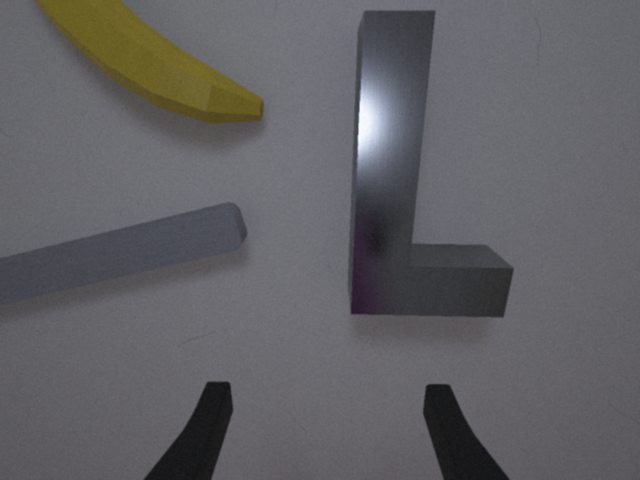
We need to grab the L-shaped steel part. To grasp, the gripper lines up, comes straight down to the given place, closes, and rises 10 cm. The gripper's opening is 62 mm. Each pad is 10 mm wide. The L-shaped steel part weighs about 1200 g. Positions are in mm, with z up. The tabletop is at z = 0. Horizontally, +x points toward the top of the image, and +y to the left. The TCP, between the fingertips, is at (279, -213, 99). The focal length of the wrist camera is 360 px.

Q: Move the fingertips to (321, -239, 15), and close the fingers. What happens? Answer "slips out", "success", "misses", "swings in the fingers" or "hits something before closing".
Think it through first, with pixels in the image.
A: Open fingertips: (318, 206) and (442, 206)
Their height above the table: 15 mm
Way in: clear.
The fingers overlap it by 17 mm from their tips.
Width at the pads: 26 mm
Once gripped, the pads press on it head-on.
Weight: about 1200 g
Center of mass: (401, 207), 11 mm horizontally from the middle of where it's gripped
The pads can hold that.
Answer: success

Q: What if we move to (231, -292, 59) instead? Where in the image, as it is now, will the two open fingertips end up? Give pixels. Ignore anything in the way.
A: (429, 416) and (563, 418)
